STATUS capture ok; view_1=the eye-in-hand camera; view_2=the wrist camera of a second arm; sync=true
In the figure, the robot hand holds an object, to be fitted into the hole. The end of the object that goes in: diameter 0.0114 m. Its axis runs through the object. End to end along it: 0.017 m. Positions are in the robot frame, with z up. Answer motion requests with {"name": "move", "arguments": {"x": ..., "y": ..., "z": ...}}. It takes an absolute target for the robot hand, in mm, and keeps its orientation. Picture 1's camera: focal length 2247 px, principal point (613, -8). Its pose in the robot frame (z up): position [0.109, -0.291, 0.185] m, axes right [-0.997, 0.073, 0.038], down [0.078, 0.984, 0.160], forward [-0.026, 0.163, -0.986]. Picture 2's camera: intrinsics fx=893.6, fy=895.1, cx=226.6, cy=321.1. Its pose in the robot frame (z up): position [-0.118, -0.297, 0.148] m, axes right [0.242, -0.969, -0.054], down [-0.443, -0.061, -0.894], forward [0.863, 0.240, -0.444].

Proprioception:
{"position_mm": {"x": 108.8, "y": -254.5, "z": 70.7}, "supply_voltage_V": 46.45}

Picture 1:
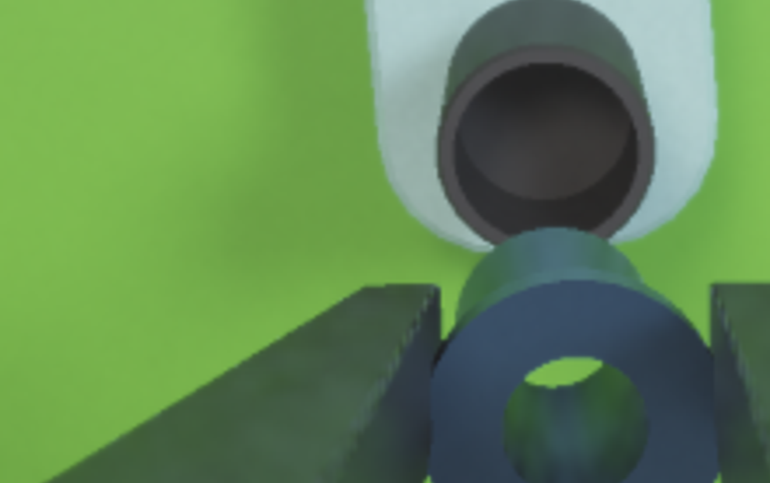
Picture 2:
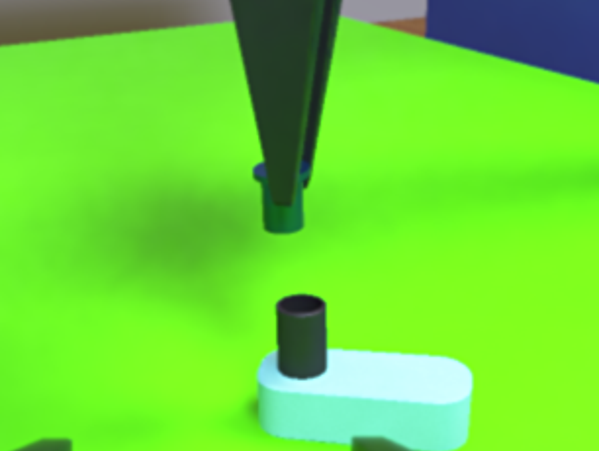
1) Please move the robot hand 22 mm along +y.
{"name": "move", "arguments": {"x": 108.8, "y": -232.5, "z": 70.7}}
